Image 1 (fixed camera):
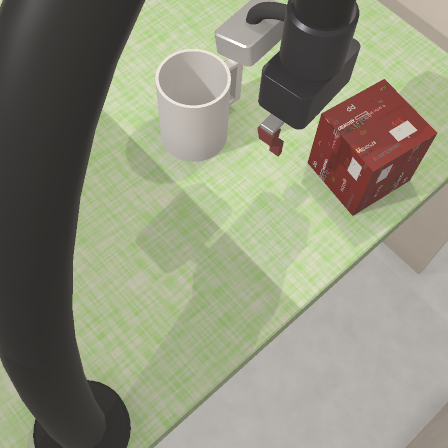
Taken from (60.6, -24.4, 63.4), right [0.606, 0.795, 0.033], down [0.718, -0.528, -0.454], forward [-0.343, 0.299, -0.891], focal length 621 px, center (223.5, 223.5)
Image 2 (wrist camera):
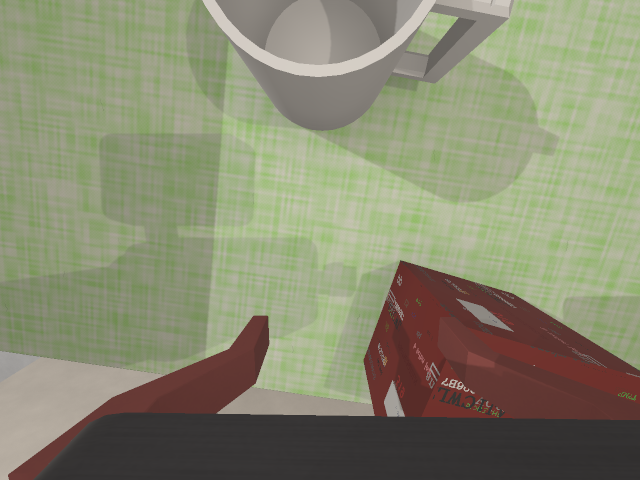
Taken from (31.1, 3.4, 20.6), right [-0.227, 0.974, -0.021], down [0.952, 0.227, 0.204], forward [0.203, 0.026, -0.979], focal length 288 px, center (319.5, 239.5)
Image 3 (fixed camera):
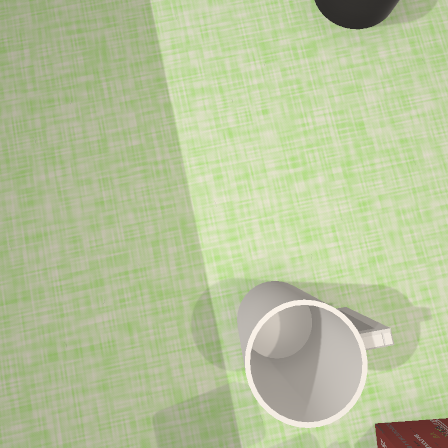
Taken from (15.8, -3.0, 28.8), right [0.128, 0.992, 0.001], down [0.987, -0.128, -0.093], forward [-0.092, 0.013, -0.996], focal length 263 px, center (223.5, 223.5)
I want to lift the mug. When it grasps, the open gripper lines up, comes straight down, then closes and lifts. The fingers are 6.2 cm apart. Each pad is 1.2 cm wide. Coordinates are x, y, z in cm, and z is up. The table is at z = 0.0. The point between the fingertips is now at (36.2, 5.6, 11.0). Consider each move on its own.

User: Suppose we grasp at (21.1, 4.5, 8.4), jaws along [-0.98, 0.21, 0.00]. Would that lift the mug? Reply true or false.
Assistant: true

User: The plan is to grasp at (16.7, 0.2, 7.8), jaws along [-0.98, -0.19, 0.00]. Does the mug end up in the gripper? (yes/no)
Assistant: no

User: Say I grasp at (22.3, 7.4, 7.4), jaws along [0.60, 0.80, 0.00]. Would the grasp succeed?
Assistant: No.

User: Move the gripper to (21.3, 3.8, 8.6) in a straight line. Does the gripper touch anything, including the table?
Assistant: Yes

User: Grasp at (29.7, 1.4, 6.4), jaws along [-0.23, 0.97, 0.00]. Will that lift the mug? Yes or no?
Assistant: No

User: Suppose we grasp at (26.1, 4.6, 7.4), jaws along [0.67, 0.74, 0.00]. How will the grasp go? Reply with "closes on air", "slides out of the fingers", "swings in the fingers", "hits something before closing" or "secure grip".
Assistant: secure grip

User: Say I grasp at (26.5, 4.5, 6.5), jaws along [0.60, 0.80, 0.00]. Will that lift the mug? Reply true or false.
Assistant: true

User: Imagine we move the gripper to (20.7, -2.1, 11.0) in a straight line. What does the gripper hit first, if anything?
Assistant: Nothing

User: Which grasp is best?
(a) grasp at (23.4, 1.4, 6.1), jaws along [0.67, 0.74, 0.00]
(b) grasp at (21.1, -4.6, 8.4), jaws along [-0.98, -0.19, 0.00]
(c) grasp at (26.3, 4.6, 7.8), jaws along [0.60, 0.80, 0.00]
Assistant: (c)

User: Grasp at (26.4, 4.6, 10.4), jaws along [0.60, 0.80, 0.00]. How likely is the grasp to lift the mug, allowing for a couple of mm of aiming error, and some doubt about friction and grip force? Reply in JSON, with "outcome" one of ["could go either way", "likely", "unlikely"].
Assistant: {"outcome": "could go either way"}

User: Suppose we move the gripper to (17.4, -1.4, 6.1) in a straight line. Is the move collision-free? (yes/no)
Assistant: no

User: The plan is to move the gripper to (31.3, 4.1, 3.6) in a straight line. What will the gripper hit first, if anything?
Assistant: Nothing
